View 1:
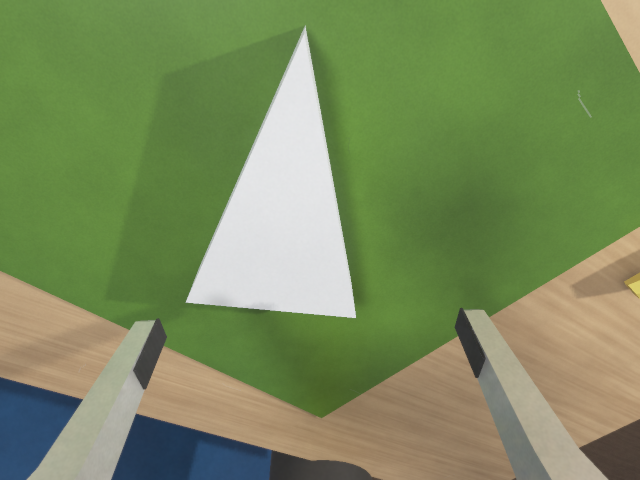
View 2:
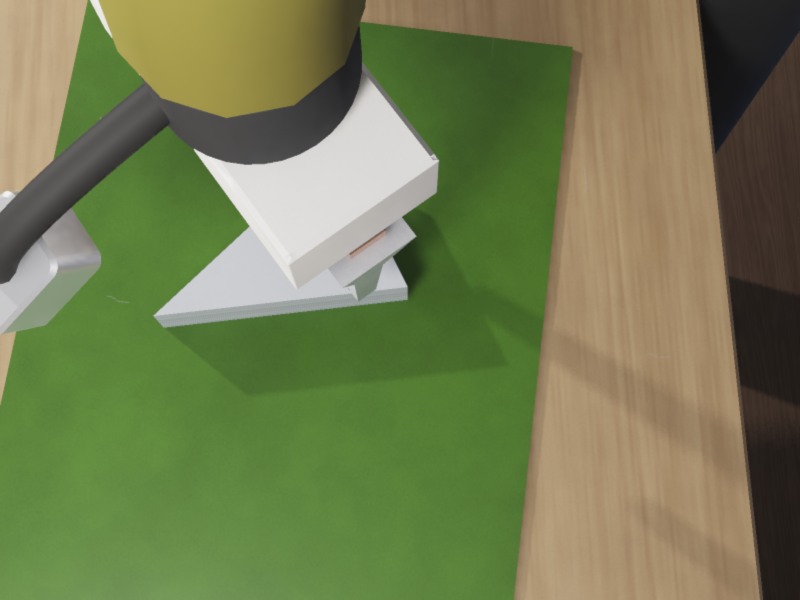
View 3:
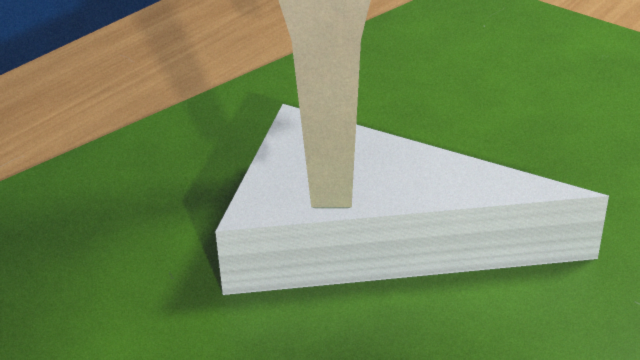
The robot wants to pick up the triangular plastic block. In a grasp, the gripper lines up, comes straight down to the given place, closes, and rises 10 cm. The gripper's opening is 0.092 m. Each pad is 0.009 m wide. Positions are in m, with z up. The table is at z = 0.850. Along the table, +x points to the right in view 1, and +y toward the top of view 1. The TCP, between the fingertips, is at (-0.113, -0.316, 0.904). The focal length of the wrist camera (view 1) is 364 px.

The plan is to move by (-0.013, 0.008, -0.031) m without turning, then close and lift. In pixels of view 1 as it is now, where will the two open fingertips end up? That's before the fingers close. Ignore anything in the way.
(150, 247) and (399, 238)

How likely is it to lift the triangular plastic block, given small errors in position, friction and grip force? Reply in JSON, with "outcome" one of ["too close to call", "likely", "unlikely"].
{"outcome": "too close to call"}
